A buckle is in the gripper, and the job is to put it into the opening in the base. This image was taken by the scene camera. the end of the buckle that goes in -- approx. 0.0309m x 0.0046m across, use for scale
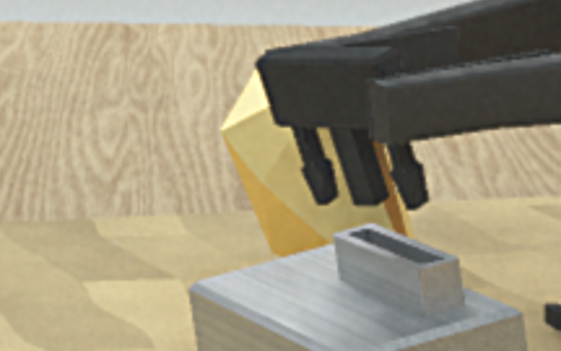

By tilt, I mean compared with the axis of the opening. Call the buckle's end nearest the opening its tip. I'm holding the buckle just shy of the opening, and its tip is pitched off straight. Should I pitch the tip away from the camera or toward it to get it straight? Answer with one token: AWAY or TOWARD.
TOWARD

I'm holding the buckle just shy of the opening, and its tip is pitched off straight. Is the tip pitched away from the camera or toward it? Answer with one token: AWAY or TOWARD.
AWAY
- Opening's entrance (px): (394, 245)
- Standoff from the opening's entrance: 8 mm
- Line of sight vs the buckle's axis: 70°

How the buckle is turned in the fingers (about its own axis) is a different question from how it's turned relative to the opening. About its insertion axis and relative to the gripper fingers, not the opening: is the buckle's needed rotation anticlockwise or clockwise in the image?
clockwise

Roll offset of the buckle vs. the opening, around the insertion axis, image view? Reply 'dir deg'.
ccw 19
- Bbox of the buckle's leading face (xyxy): [315, 195, 431, 210]
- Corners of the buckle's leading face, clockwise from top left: (315, 205), (329, 195), (431, 200), (416, 210)

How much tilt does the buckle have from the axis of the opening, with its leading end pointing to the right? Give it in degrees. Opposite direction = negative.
9

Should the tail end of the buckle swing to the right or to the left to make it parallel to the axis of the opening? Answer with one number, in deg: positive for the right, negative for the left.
9

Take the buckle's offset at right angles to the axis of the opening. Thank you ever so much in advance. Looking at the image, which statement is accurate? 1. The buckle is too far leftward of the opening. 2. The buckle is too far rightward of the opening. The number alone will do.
1

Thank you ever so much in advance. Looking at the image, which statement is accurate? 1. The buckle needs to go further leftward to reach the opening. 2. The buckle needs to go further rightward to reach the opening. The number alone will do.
2
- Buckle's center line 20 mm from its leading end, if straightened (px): (358, 106)
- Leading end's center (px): (372, 202)
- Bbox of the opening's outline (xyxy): [345, 227, 445, 265]
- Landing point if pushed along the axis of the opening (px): (378, 242)
